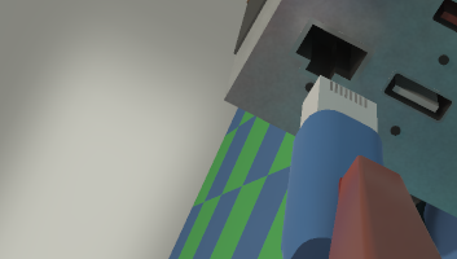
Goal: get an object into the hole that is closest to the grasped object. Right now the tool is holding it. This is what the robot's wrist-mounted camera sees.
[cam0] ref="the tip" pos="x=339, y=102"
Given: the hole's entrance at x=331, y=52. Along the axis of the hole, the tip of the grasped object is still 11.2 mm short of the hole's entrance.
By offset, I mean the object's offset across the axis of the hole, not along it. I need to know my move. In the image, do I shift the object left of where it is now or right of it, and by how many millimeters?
Left of it, 1.9 mm
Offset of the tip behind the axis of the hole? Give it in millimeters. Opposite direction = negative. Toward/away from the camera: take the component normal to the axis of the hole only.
4.7
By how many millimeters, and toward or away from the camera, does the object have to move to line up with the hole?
4.7 mm toward the camera.
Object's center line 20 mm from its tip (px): x=337, y=160
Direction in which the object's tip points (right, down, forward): [0.10, -0.40, 0.91]
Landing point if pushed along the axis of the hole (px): x=340, y=75
